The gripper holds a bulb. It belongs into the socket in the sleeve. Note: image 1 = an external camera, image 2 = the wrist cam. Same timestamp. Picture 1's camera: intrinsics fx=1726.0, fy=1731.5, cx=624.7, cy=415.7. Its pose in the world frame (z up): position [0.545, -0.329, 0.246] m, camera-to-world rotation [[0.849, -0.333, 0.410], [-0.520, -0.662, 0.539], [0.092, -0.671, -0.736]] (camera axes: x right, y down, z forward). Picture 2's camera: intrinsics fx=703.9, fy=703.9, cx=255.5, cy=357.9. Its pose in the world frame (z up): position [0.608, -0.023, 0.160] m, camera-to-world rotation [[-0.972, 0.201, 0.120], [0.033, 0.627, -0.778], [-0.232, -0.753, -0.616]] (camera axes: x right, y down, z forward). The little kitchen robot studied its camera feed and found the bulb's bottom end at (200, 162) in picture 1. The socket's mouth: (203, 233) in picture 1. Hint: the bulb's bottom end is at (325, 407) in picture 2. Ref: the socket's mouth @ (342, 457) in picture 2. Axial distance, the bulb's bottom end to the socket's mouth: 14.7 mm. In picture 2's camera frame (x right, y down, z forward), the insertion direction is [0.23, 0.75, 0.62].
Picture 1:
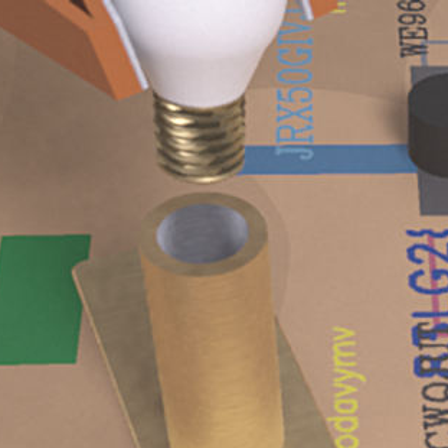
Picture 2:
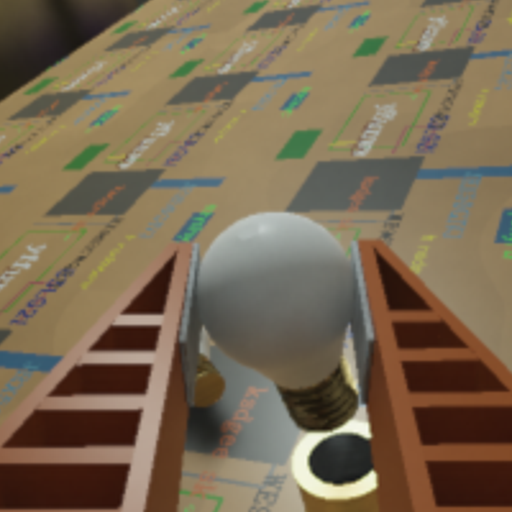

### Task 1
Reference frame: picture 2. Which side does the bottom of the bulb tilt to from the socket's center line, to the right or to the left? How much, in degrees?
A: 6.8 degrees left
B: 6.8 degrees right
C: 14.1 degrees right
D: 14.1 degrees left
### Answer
B

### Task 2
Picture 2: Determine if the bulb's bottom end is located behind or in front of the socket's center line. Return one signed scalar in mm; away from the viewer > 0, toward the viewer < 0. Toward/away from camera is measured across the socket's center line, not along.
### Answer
0.2

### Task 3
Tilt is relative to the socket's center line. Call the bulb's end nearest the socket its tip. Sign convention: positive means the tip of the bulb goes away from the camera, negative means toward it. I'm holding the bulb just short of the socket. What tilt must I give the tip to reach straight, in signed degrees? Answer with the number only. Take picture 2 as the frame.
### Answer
-4.9

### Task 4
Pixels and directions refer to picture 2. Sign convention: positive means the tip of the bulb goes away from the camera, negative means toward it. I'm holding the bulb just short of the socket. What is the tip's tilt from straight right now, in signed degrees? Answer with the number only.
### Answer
4.9
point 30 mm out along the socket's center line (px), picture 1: (185, 83)
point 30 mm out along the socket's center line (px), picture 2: (315, 345)
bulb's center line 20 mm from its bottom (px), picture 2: (294, 335)
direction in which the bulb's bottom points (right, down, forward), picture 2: [0.34, 0.66, 0.67]
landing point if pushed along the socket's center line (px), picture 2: (337, 458)
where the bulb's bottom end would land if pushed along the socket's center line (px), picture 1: (208, 232)
